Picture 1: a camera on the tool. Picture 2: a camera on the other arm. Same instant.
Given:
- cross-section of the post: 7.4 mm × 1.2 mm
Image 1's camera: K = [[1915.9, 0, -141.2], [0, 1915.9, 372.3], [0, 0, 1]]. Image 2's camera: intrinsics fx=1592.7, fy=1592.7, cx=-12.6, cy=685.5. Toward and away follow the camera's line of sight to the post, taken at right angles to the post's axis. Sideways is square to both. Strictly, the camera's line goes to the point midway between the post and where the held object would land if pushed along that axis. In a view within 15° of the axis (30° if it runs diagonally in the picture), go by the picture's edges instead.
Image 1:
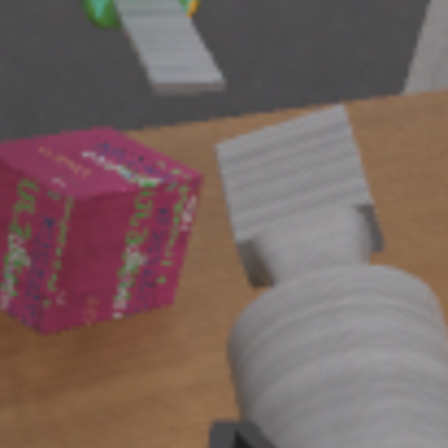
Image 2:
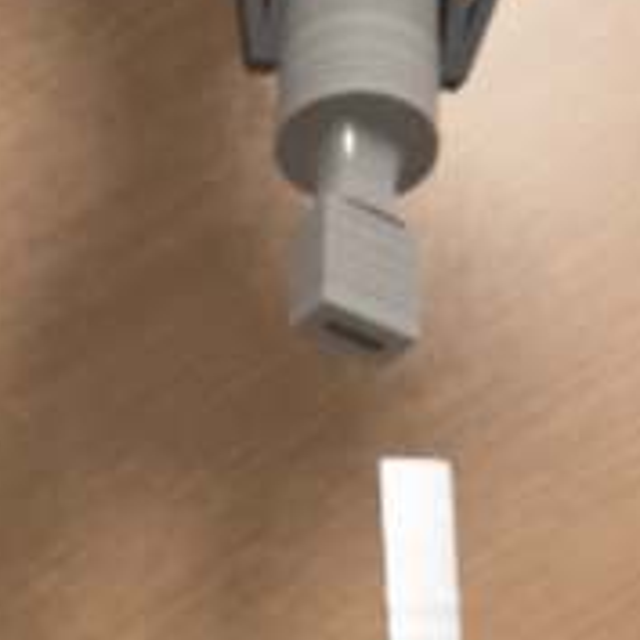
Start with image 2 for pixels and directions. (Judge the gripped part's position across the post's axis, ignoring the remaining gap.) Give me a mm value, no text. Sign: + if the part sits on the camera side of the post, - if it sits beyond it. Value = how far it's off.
2.3
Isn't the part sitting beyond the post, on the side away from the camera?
No
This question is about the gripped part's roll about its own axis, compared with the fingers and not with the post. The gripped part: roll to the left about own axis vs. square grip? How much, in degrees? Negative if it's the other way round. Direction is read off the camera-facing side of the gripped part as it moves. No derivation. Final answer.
-24.9
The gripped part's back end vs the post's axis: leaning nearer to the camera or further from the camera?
further
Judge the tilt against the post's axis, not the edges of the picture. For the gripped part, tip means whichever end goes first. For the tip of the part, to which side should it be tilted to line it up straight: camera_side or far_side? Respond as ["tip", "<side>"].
["tip", "far_side"]
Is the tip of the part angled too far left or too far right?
Too far left
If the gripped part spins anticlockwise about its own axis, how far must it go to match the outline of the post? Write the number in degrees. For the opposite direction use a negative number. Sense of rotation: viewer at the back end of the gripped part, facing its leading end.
-24.9
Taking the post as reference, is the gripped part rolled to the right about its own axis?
yes
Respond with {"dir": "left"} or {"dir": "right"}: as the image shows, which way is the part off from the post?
{"dir": "left"}
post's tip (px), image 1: (190, 87)
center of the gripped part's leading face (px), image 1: (285, 146)
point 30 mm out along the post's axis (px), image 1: (272, 241)
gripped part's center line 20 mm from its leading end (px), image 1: (321, 289)
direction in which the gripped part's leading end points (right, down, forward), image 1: [-0.01, -0.73, 0.68]
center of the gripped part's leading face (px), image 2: (354, 336)
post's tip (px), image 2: (413, 463)
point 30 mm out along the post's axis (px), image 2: (399, 207)
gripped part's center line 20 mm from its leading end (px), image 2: (356, 191)
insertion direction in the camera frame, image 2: [-0.01, 0.97, -0.23]
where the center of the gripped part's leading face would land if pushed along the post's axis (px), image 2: (360, 460)
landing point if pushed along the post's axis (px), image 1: (245, 79)
